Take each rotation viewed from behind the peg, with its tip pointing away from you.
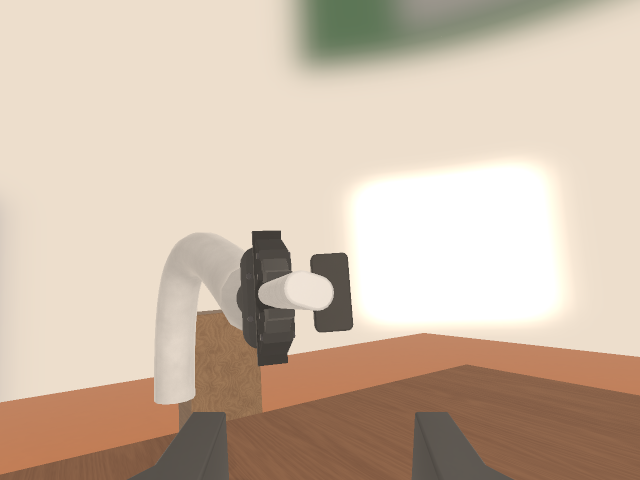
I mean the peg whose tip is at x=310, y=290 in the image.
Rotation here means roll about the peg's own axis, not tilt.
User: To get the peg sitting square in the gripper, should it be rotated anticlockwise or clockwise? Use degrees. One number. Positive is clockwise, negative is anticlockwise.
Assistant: 21
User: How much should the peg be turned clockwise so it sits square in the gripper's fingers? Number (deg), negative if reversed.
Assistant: 21
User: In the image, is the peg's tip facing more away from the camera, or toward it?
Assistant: Toward
